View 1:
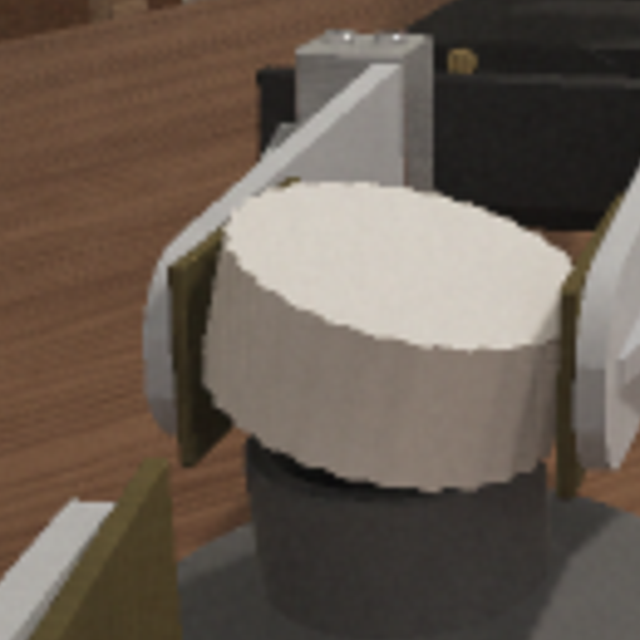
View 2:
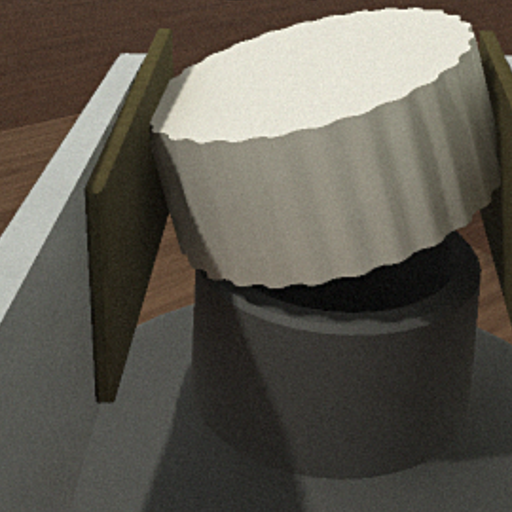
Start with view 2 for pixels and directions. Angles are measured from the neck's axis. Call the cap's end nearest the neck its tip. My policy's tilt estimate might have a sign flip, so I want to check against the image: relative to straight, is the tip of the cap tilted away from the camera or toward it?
The tip is tilted away from the camera.
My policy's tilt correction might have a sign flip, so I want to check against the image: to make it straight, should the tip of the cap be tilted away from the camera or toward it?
The tip should be tilted toward the camera.
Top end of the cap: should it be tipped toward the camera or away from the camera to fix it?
away
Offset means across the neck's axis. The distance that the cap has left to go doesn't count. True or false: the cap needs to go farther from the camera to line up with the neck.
False
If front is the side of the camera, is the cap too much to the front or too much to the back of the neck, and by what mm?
Too much to the back, 2 mm.
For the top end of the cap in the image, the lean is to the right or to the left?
left
